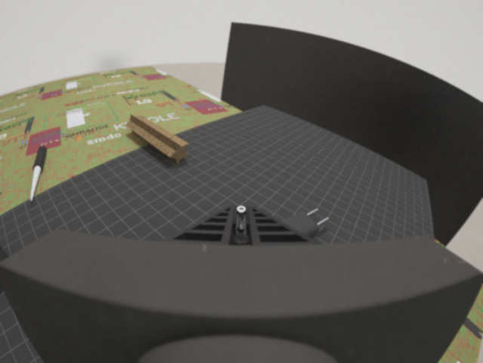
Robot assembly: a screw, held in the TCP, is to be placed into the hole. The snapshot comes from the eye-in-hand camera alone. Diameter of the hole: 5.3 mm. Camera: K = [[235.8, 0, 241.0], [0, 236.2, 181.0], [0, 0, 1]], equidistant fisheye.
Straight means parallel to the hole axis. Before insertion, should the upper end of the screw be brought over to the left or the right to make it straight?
right
